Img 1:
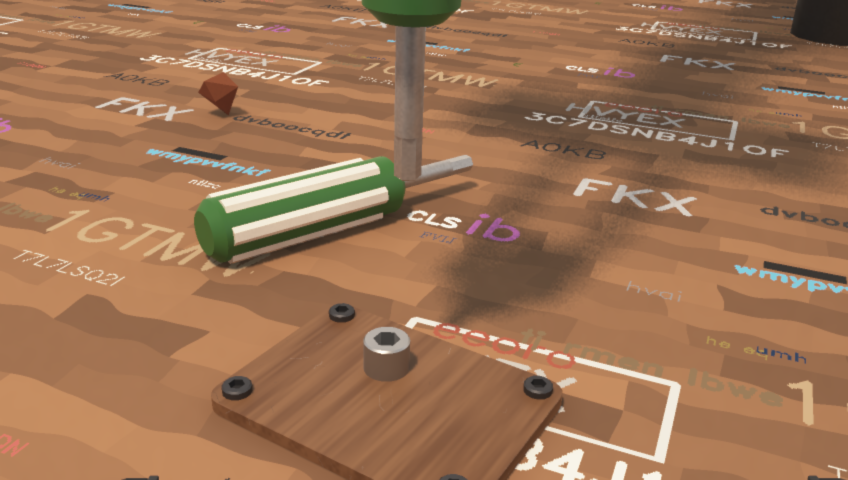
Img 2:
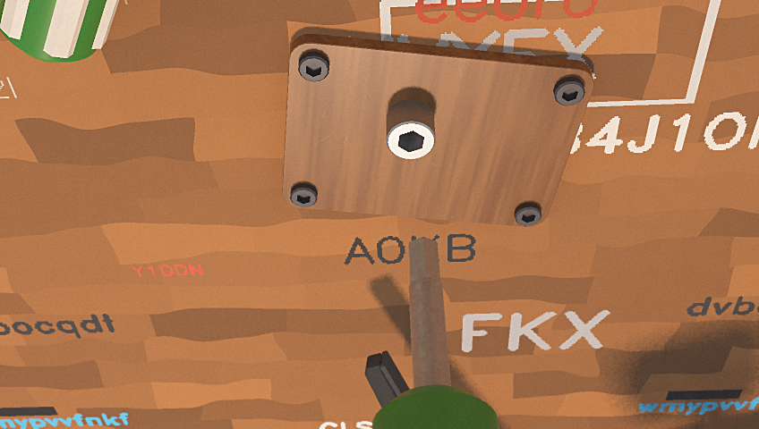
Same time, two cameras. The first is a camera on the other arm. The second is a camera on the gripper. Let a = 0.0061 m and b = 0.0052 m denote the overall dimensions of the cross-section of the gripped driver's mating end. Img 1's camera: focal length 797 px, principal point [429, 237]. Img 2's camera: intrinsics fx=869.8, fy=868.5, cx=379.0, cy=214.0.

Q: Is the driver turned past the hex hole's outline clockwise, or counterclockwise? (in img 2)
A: counterclockwise
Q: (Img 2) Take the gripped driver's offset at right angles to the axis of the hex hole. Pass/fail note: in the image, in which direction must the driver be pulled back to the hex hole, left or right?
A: Left
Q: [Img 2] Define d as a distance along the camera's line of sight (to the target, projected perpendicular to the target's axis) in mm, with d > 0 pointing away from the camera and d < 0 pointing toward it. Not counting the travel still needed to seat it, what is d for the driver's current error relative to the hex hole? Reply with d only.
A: -7.1
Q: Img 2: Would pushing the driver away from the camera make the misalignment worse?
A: No
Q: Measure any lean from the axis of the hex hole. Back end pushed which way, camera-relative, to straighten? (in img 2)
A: Toward the camera.
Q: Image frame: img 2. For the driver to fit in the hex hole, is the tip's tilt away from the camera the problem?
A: No
